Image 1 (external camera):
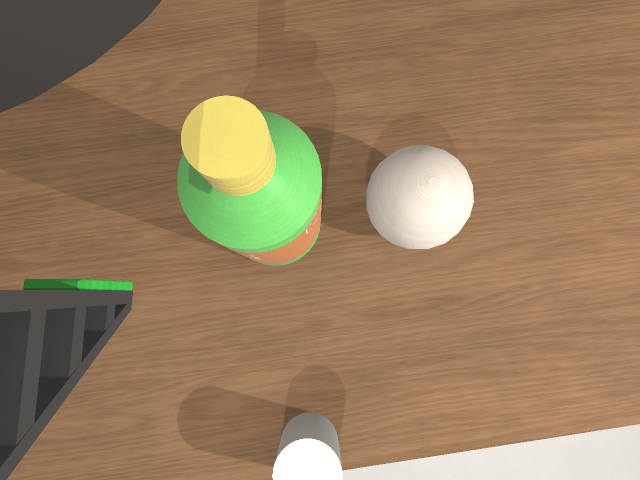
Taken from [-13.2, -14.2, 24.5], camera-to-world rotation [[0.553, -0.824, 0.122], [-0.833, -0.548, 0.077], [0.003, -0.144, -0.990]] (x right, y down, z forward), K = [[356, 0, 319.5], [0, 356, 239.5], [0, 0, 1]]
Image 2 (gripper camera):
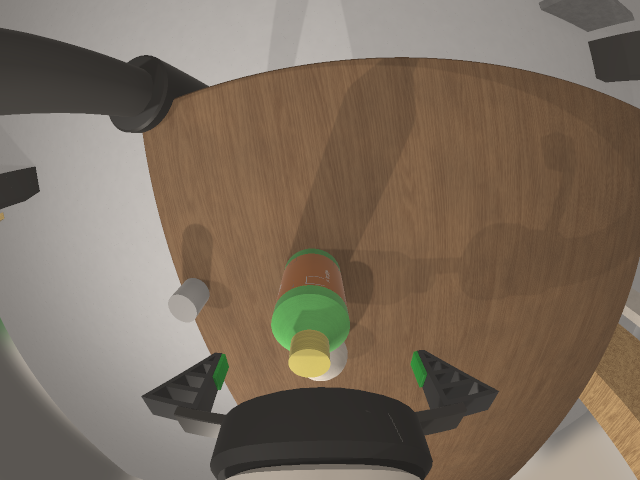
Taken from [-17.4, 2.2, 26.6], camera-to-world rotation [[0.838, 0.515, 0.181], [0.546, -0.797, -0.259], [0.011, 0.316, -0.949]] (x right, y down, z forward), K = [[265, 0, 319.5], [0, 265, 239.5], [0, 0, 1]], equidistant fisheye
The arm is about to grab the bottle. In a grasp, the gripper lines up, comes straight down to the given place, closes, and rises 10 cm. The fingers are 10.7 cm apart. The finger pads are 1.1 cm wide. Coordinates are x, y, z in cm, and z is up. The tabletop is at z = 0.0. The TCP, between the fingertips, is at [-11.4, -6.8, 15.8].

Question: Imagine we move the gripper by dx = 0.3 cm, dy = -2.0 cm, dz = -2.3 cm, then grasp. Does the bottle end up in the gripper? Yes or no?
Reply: Yes

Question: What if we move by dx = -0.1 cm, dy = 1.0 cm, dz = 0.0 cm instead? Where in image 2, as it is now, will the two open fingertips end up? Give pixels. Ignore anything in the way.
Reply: [232, 350] and [422, 345]

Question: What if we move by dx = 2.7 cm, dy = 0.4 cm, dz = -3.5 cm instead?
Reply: [278, 339] and [426, 333]
